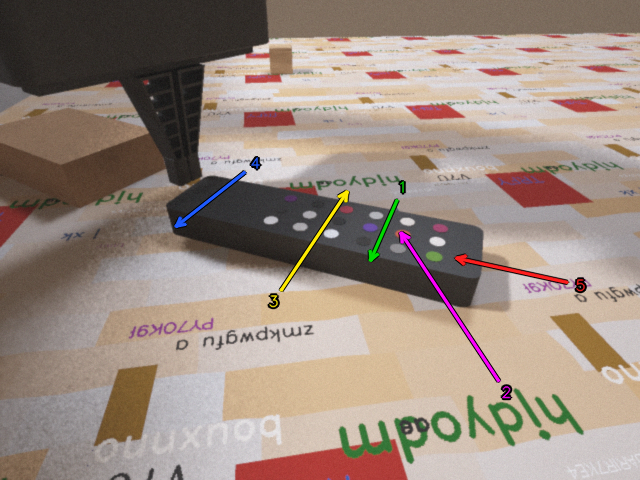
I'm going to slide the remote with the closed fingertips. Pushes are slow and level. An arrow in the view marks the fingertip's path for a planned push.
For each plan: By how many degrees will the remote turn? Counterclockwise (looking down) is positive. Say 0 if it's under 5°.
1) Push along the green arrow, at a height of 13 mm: -32
